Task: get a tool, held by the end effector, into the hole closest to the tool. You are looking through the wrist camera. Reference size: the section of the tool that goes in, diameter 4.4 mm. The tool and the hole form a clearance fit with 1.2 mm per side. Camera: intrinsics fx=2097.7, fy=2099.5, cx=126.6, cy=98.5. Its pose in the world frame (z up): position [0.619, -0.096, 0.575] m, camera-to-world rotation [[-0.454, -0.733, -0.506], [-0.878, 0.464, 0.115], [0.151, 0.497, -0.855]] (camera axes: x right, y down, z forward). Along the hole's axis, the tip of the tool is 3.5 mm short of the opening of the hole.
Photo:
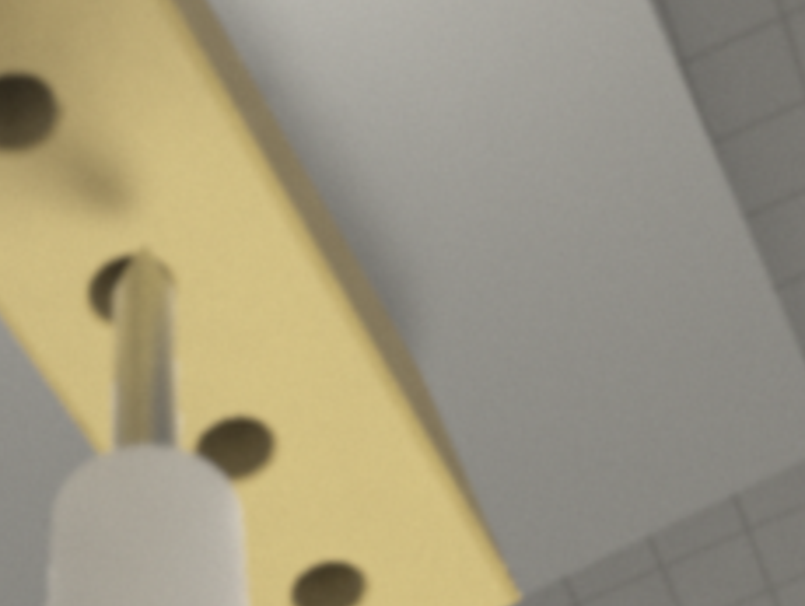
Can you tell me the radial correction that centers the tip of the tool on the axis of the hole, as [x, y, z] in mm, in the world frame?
[-5.4, 3.3, 0.0]
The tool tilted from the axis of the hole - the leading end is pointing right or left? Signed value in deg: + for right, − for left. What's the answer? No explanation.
8.1
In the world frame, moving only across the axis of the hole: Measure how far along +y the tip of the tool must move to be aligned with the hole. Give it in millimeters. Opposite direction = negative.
3.3
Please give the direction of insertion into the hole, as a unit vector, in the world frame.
[0.00, 0.00, -1.00]
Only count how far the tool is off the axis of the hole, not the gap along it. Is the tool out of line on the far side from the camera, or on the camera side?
On the camera side, 6.1 mm.
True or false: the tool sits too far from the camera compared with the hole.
False
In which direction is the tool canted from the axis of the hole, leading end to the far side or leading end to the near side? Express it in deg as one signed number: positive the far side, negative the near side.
3.9
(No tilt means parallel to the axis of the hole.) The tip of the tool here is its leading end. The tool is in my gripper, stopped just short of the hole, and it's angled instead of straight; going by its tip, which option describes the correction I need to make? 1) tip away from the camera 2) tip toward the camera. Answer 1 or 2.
2
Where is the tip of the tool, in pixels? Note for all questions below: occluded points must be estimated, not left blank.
[144, 248]
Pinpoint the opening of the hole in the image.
[131, 292]
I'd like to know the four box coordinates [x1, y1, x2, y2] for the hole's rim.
[88, 256, 173, 327]
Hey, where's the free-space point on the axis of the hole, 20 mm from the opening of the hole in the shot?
[175, 459]
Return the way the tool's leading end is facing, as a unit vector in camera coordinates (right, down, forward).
[0.00, -0.47, 0.88]
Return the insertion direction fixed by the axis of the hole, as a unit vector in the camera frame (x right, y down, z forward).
[-0.15, -0.50, 0.85]
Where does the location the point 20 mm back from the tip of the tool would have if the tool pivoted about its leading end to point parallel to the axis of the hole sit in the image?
[191, 417]
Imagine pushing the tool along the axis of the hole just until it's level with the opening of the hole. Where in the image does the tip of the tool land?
[137, 223]
